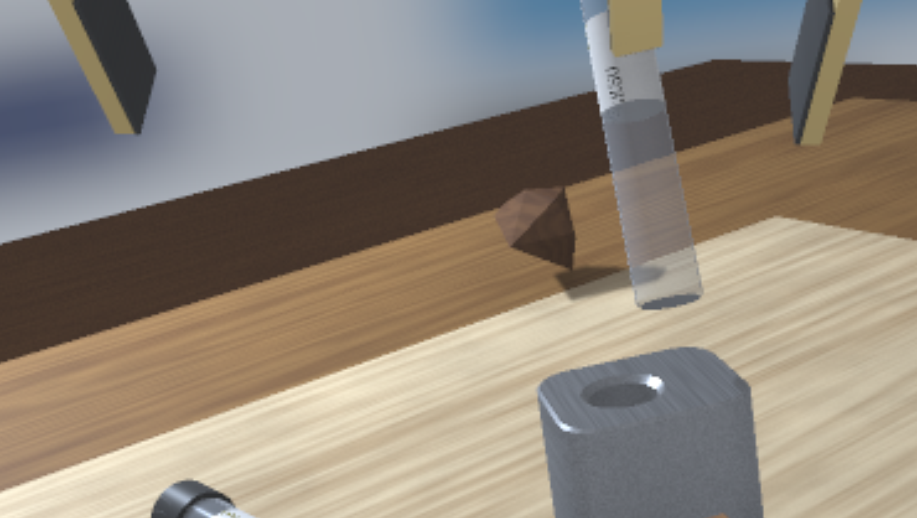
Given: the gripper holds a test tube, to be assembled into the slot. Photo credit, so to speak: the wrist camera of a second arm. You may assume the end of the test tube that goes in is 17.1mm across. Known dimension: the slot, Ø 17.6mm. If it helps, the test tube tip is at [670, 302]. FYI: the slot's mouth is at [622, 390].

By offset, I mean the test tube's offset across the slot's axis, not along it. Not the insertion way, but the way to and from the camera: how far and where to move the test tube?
8.1 mm closer to the camera
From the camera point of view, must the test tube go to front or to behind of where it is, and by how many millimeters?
To front, 8.1 mm
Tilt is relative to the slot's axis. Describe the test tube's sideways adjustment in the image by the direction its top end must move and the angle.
Right, 4°
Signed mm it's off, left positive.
-14.5 mm
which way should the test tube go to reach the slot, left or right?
left
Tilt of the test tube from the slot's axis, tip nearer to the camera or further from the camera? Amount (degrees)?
Nearer, 30 degrees
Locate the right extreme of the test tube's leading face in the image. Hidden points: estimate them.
[700, 296]
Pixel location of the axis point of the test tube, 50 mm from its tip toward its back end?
[634, 117]
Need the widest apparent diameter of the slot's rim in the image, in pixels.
70 px
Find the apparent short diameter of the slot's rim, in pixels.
27 px
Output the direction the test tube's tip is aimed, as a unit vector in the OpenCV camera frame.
[0.16, 0.94, -0.30]
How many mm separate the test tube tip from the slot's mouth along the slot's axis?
18.7 mm
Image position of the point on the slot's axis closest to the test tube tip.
[613, 319]
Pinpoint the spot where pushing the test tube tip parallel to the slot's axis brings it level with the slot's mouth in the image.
[678, 372]
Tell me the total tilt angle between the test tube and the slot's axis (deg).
30 degrees
